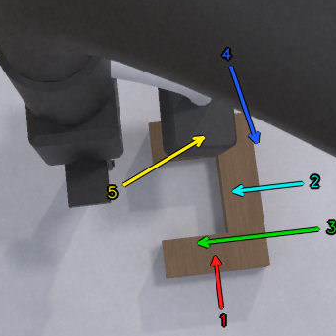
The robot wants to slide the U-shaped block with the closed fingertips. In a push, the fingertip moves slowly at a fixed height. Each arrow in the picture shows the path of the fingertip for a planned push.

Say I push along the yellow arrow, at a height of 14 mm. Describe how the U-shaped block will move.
It slides, and turns clockwise by about 25° (seen from above).
